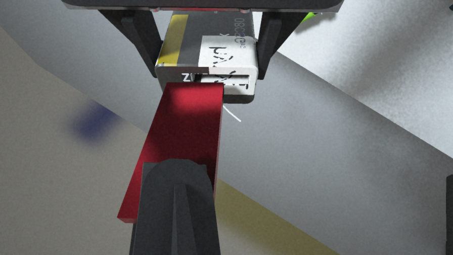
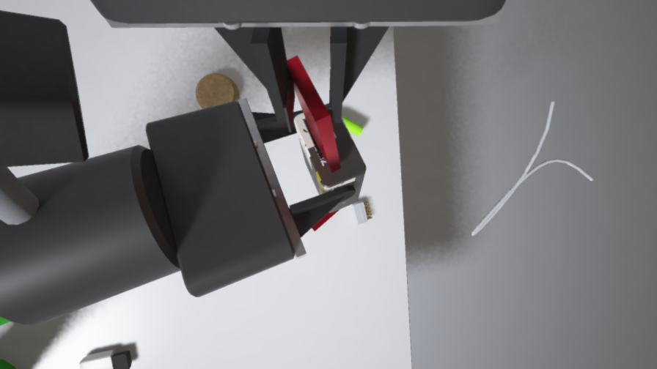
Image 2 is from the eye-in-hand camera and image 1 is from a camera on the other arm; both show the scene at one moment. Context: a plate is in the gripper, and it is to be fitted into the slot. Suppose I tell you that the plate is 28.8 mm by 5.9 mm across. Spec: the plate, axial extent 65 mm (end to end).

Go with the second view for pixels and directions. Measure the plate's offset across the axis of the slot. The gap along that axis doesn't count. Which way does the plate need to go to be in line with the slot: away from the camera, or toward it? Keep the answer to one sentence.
It needs to go away from the camera.
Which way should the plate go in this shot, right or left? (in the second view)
It should go left.
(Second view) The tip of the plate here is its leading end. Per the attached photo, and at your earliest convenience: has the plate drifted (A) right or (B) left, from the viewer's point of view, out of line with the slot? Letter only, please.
A
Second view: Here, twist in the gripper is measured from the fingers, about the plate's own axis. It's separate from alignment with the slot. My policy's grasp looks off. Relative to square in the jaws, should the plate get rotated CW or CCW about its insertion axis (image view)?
CW
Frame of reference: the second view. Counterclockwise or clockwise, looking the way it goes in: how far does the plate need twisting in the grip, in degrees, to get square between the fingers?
clockwise, 27 degrees
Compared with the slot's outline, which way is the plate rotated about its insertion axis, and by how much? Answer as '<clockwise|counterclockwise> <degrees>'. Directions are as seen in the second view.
counterclockwise 3
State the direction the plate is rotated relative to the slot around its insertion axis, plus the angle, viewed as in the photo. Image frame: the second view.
counterclockwise, 3°
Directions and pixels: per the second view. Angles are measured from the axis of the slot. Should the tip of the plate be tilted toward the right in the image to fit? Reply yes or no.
no
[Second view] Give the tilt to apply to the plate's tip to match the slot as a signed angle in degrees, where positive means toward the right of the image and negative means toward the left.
-5°
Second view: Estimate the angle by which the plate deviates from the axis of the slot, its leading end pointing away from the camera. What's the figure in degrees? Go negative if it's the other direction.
3
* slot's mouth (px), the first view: [220, 79]
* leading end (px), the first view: [196, 86]
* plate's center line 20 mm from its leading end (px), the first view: [189, 115]
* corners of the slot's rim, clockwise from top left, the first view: [191, 74], [249, 75], [248, 84], [193, 83]
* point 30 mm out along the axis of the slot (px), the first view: [218, 127]
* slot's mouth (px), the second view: [316, 136]
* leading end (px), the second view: [325, 149]
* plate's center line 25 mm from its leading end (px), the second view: [320, 132]
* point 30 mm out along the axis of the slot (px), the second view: [312, 109]
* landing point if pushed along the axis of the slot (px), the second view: [325, 152]
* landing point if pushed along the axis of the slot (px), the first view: [196, 80]
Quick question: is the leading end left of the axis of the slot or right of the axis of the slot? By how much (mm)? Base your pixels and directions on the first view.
12.4 mm left
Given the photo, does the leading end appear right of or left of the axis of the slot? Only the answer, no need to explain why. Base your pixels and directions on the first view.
left
